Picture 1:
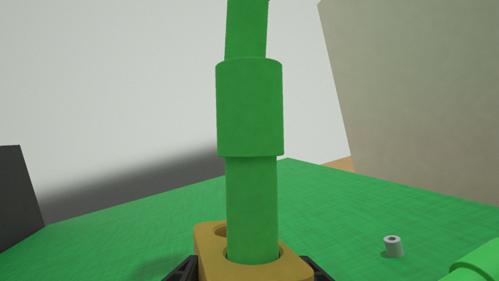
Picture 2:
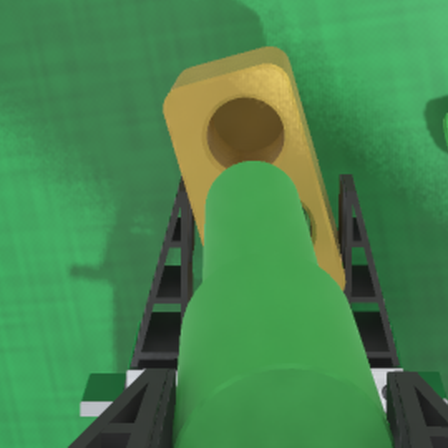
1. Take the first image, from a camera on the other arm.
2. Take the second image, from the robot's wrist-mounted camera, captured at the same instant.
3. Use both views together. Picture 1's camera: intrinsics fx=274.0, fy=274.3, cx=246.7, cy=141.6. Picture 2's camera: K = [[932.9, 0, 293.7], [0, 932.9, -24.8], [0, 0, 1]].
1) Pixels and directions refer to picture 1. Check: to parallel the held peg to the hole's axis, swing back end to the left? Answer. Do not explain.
Yes
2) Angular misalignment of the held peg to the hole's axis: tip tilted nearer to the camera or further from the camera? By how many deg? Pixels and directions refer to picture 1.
1 degree nearer
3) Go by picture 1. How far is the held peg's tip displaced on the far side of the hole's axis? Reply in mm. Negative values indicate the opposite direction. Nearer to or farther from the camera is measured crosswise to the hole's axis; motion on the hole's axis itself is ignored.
-0.3
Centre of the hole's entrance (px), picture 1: [236, 229]
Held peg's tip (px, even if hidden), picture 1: [241, 117]
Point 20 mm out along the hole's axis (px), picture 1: [235, 195]
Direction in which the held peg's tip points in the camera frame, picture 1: [-0.05, 1.00, 0.00]
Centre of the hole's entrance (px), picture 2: [245, 136]
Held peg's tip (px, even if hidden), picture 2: [252, 204]
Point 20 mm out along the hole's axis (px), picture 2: [242, 153]
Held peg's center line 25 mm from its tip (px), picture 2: [256, 239]
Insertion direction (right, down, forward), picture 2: [-0.01, -0.09, 1.00]
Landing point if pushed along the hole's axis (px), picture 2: [260, 137]
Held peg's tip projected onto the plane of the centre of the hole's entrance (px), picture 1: [244, 228]
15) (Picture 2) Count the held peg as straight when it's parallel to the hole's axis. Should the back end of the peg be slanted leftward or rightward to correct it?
It should be slanted leftward.
